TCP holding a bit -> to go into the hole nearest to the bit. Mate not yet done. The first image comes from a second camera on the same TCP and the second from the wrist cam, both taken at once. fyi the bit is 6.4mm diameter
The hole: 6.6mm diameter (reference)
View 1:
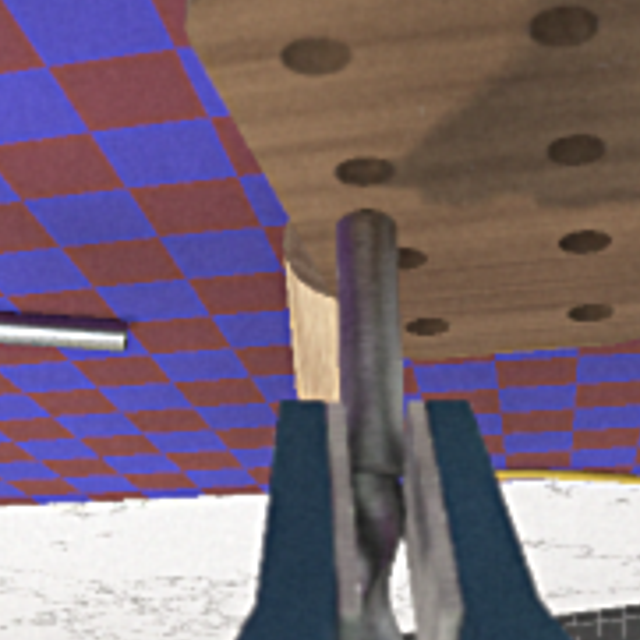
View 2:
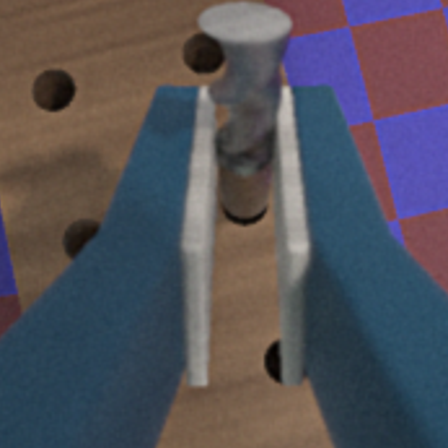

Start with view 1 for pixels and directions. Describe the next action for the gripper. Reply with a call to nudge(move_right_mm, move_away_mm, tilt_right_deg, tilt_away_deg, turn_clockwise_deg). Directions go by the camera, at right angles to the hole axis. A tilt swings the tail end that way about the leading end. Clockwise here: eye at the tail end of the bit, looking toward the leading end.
nudge(0.0, 0.0, 0, 0, 0)
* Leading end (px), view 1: [366, 220]
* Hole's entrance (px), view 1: [364, 172]
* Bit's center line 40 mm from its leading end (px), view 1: [375, 602]
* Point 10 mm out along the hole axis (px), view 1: [367, 256]
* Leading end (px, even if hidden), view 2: [245, 194]
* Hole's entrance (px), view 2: [244, 202]
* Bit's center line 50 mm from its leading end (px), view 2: [244, 77]
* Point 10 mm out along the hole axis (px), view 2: [244, 188]
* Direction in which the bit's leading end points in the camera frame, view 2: [0.00, 0.40, 0.92]
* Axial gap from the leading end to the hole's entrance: 5.8 mm
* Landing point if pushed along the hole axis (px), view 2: [244, 202]
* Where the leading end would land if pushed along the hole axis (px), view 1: [364, 171]
